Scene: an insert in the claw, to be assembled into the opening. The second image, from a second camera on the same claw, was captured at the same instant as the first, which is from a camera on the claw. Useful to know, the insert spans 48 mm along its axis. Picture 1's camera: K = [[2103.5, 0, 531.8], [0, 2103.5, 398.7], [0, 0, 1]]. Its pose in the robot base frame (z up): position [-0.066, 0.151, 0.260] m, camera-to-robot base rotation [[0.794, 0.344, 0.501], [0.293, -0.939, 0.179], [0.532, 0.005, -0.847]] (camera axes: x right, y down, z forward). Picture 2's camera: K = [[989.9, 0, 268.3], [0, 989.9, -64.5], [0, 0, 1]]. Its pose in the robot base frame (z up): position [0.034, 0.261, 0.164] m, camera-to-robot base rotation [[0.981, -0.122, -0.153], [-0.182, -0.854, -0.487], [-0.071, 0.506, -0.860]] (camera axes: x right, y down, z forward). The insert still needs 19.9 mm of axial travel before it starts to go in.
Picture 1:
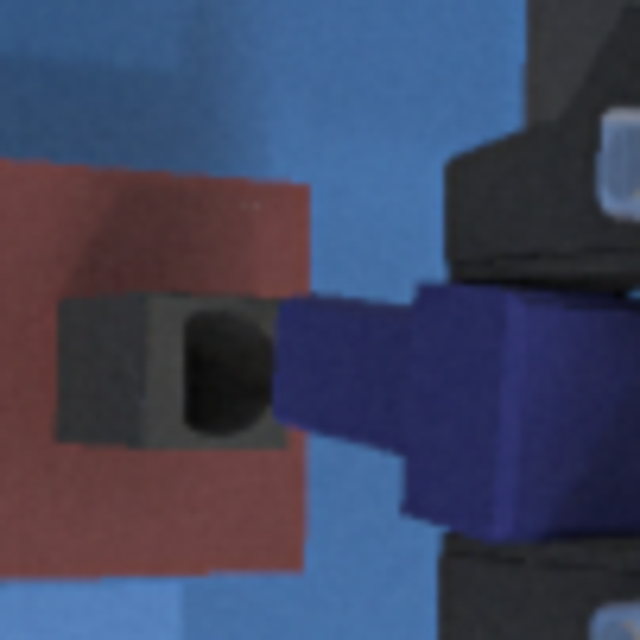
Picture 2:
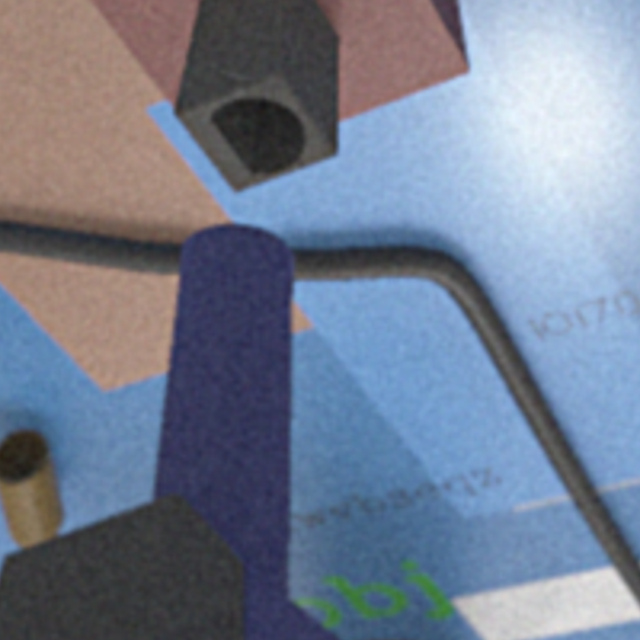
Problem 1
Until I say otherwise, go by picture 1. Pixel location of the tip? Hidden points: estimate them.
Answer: [310, 361]
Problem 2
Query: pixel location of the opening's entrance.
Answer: [219, 372]
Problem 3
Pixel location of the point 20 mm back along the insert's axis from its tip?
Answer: [417, 382]
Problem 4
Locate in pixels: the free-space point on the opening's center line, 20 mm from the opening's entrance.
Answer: [311, 370]
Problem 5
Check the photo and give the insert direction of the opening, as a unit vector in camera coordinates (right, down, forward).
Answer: [-0.53, -0.01, 0.85]
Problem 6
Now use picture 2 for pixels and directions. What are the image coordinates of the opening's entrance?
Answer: [255, 137]
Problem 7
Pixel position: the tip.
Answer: [236, 260]
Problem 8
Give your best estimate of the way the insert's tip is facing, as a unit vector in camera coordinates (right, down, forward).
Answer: [0.03, -0.58, 0.81]
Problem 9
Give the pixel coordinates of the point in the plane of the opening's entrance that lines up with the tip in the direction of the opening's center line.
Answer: [252, 132]
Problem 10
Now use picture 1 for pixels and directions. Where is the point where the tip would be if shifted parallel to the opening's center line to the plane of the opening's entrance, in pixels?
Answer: [219, 363]
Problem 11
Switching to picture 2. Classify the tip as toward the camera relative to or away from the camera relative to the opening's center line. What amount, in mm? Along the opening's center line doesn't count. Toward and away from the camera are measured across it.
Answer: 1 mm toward
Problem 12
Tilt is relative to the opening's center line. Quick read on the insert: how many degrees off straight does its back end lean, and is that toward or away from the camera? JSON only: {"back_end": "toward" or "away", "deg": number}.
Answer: {"back_end": "away", "deg": 5}
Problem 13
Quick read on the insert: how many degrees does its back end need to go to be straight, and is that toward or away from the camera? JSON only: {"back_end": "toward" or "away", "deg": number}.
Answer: {"back_end": "toward", "deg": 5}
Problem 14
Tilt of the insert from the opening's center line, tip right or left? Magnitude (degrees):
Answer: 3° left
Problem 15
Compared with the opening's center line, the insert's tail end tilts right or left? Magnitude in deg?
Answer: 3° right
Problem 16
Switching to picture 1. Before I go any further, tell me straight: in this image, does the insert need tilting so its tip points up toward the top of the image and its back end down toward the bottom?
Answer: No
